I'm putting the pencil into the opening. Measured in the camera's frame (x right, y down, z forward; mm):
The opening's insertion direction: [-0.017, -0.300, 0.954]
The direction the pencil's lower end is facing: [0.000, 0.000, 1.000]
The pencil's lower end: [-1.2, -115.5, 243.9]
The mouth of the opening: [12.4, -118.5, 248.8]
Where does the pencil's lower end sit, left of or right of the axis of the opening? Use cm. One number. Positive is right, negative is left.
-1.37
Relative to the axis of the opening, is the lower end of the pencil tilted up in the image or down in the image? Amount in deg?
17° down
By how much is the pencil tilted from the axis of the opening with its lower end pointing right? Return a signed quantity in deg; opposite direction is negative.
1
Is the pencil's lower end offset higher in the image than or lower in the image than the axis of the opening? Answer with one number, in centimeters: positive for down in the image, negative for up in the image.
0.14
